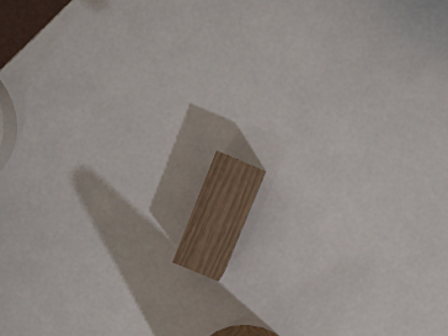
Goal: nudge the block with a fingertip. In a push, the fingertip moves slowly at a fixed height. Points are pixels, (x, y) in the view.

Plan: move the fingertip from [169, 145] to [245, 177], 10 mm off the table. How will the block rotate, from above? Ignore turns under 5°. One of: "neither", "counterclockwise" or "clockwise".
clockwise
